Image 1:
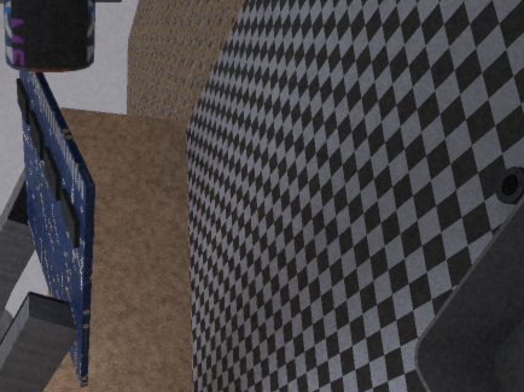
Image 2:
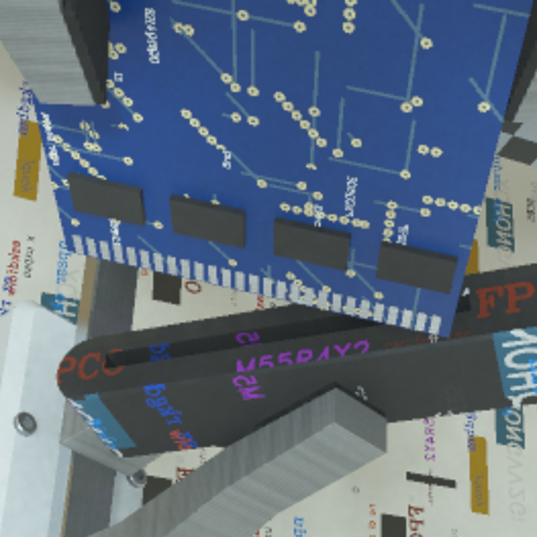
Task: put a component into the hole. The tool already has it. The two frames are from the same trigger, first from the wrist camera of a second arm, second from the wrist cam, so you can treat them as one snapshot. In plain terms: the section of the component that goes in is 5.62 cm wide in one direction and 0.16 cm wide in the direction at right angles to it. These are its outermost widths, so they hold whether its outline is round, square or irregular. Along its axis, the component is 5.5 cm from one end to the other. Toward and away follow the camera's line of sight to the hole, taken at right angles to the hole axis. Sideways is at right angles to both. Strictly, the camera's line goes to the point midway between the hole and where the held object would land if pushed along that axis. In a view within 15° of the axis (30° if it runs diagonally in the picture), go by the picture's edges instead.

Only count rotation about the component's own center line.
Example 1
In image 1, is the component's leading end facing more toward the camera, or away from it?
Toward
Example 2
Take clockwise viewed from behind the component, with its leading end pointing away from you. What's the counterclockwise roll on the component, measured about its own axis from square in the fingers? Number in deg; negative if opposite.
-12.9
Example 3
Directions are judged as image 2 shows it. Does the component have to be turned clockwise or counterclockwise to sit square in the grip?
Counterclockwise
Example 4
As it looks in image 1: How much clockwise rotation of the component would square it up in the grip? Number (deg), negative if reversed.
12.9
